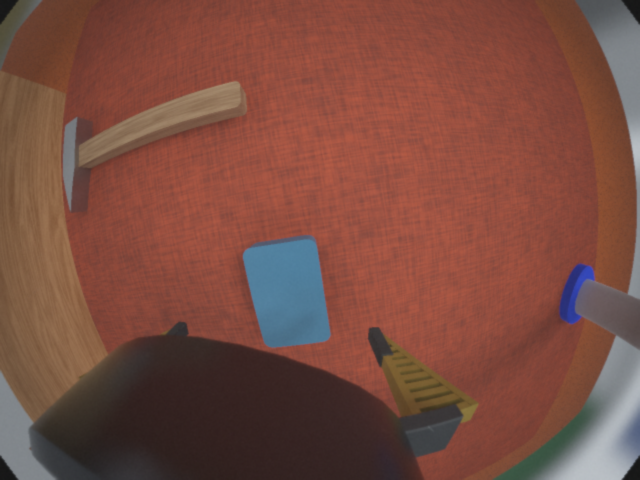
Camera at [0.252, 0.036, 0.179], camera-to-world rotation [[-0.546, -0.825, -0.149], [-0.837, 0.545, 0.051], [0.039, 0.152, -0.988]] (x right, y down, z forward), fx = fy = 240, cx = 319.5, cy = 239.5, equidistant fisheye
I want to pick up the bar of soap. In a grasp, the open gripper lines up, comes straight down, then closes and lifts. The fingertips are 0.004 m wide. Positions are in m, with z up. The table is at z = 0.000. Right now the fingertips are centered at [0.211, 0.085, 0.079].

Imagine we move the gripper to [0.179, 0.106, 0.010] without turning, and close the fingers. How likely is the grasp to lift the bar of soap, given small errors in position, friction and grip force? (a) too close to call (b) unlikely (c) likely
a
